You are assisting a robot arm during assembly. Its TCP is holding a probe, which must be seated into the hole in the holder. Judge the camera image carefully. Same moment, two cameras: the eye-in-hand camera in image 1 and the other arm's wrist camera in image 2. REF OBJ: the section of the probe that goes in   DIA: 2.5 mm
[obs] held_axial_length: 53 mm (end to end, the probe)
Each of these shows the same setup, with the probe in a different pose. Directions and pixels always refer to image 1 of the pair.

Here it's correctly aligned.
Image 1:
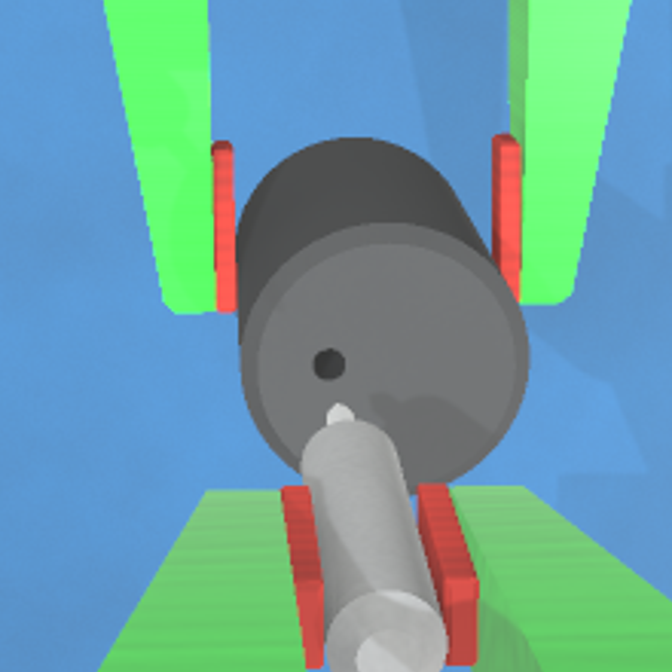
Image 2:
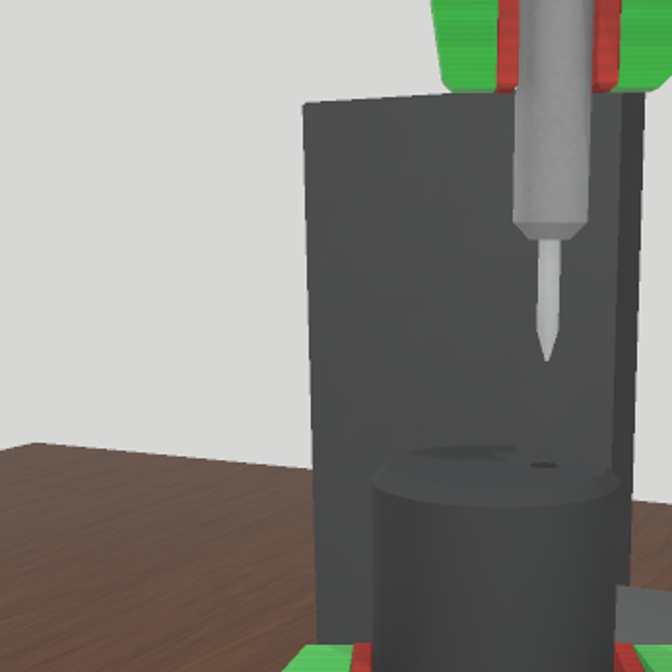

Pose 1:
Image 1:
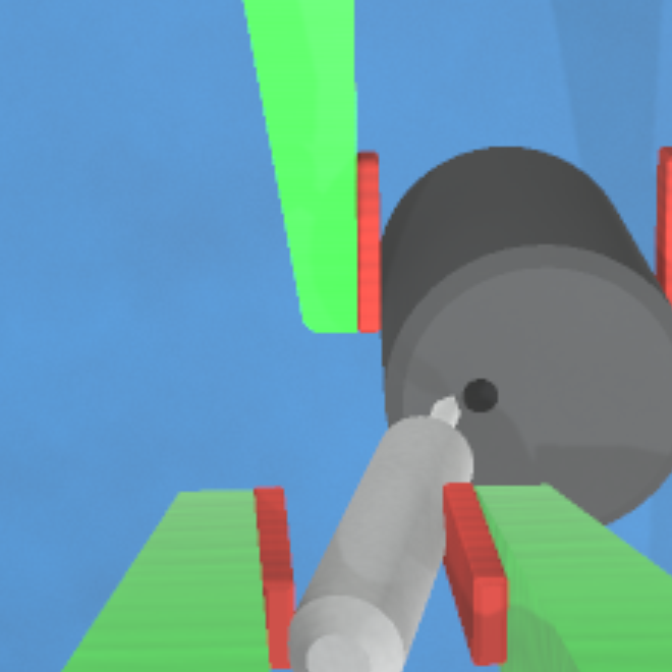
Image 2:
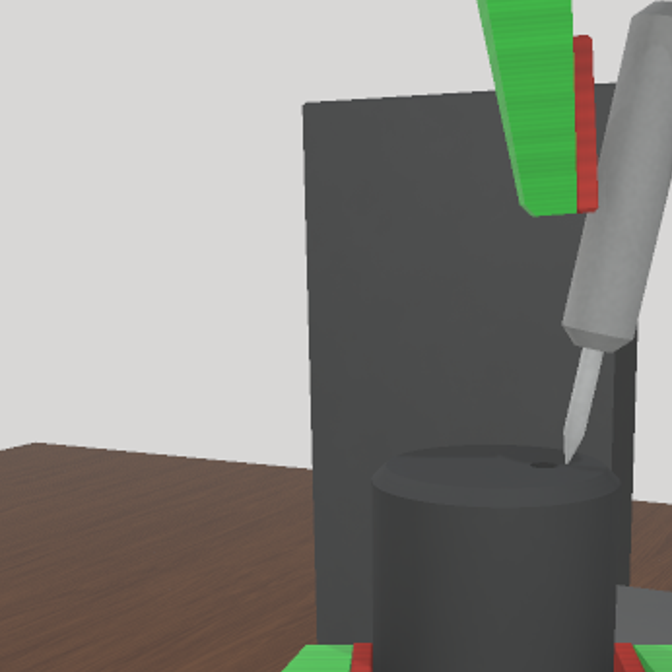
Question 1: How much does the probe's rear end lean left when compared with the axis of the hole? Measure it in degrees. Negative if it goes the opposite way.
12
